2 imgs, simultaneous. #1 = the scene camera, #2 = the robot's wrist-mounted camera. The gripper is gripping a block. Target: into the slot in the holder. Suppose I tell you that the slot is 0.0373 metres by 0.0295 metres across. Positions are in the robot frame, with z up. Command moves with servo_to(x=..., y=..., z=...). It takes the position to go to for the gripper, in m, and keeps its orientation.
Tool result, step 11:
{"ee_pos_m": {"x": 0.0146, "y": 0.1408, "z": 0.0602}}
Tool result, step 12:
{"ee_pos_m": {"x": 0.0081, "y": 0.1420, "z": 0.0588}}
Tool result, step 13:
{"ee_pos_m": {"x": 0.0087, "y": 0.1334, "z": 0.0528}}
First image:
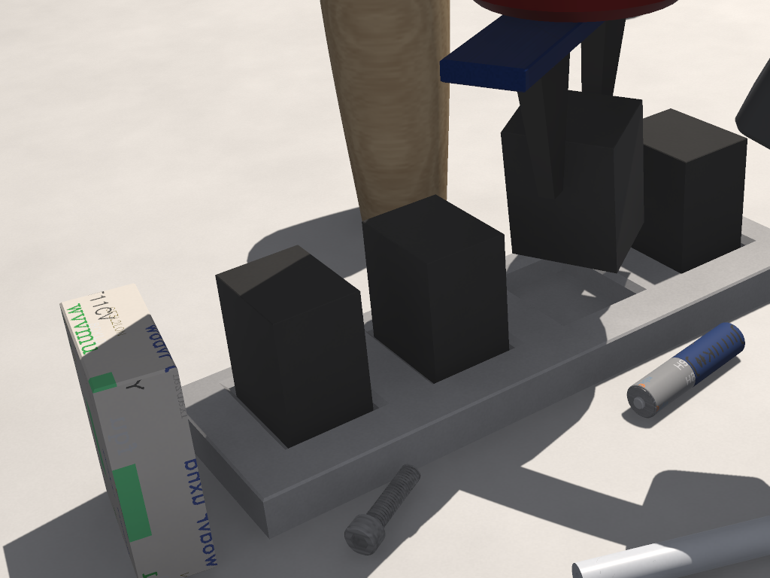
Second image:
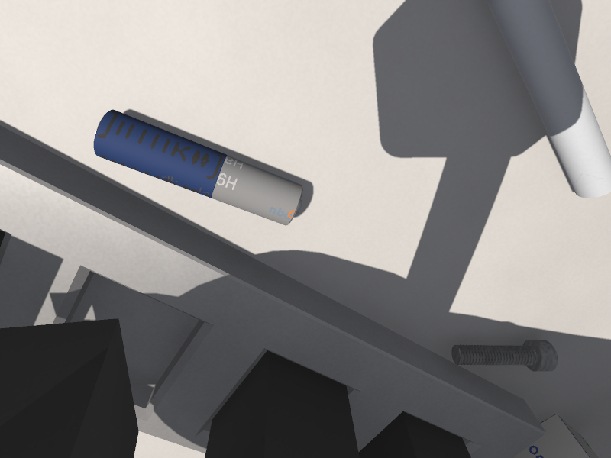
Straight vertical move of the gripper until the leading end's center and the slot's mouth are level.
servo_to(x=0.0087, y=0.1334, z=0.0393)
